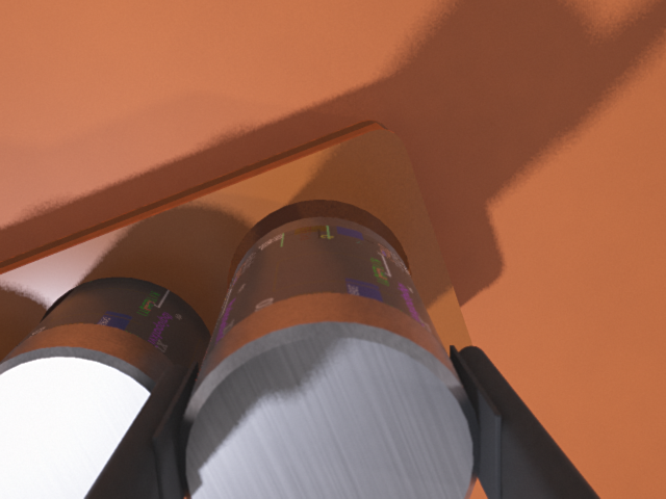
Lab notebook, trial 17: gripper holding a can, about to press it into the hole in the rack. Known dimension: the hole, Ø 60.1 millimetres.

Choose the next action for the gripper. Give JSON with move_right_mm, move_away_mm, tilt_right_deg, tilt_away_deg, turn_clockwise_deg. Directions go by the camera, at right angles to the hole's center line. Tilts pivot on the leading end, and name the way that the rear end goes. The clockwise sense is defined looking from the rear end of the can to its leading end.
{"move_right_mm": -0.2, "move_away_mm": -0.9, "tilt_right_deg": 0, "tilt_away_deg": 0, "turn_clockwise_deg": 0}
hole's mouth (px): x=320, y=290
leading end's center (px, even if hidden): x=321, y=304
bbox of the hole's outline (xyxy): [227, 199, 411, 373]
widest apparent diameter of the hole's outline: 185 px
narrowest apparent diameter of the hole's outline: 172 px
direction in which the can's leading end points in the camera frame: [-0.03, -0.29, 0.96]
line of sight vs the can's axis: 21.9 degrees
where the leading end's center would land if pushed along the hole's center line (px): x=320, y=292
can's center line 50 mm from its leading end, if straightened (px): x=327, y=385
